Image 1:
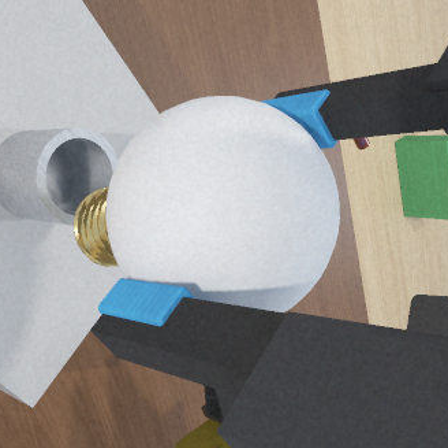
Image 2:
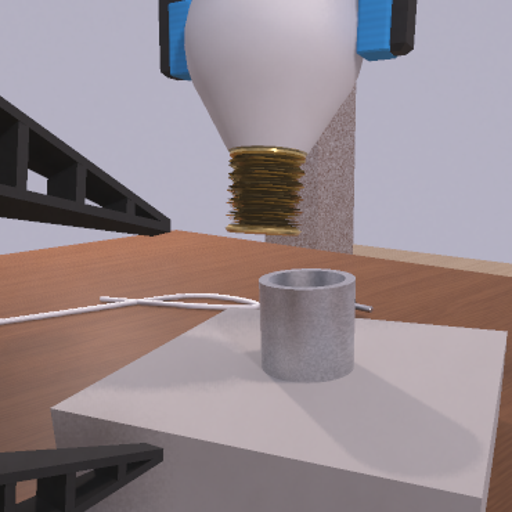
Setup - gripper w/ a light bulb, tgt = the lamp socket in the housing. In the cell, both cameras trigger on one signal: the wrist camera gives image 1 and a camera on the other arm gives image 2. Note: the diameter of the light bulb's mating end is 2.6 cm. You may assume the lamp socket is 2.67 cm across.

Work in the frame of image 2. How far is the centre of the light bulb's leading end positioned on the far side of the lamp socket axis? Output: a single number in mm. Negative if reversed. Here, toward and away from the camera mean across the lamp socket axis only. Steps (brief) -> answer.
Image 2: leading end at (262, 233), lamp socket at (306, 278)
Image 1: leading end at (108, 227), lamp socket at (80, 177)
Let g be the gap along the axis, d the offset away from image 2's camera, and s the offset to the right in image 2
s ≈ -14.6 mm
In image 2 it looks 15.1 mm out along the axis: 0.98 g + 0.22 d + 0.01 s = 15.1
In image 1 it looks 9.1 mm out along the axis: 0.55 g - 0.78 d + 0.3 s = 9.1
Solving: g = 16.8 mm, d = -5.4 mm
Answer: -5.4

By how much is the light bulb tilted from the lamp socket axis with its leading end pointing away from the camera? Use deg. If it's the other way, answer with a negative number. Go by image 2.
-10

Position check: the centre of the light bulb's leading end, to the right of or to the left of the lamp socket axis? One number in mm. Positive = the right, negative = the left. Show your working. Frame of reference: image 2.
Leading end at (262, 233), lamp socket at (306, 278)
Gap along the axis ≈ 16.8 mm
Pushed straight in, it lands at (264, 283)
Its miss has a component of 42.5 px to the left
Scale that way ≈ 2.91 px/mm
Offset = 42.5 / 2.91 = 14.6 mm
Answer: -14.6

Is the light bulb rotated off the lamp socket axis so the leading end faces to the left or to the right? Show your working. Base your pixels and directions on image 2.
Leading end at (262, 233)
50 mm back along its center line: (272, 75)
If it were straight, that would be at (258, 69)
The difference has a component of 13.6 px to the right
At about 3.2 px/mm, that's 13.6 / 3.2 = 4.2 mm
Its tail end leans asin(4.2 / 50) = 5° that way, so its leading end points to the left
Answer: Left
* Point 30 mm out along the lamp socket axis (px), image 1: (135, 179)
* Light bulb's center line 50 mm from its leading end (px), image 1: (200, 215)
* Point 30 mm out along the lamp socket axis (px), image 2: (306, 190)
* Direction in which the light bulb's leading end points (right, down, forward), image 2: [-0.05, 0.99, 0.14]
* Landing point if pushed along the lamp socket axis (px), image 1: (79, 223)

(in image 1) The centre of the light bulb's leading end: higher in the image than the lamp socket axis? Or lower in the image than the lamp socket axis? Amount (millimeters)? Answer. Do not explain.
Lower, 15.6 mm
